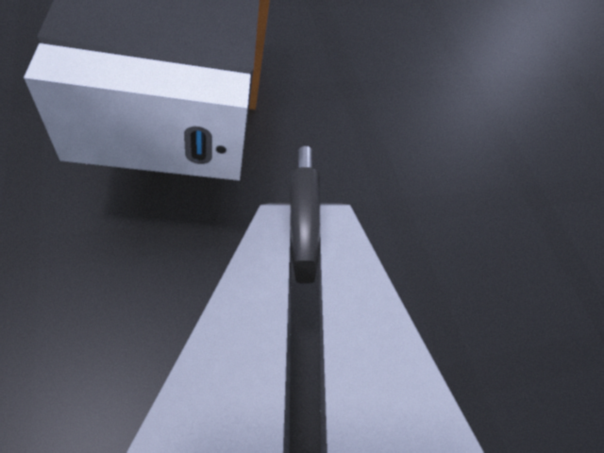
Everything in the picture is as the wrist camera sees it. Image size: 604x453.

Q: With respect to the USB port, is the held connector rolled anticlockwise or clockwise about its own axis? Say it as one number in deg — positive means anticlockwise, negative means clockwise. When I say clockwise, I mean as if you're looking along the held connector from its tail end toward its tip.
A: 11

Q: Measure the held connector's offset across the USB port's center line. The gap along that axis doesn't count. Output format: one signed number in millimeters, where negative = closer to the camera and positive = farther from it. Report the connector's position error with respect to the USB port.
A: 0.8

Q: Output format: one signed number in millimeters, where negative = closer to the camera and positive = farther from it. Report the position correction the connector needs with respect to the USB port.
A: -0.8

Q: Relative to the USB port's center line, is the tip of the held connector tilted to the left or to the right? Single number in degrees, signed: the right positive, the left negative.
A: 0
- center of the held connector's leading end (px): (305, 159)
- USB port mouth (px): (198, 146)
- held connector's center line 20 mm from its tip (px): (305, 251)
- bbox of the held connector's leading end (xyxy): [298, 145, 311, 172]
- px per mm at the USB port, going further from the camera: 3.5
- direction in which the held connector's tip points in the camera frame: [0.00, -0.86, 0.51]
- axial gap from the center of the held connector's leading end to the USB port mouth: 0.2 mm
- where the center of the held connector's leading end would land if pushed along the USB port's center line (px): (305, 158)
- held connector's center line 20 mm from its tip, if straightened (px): (305, 251)
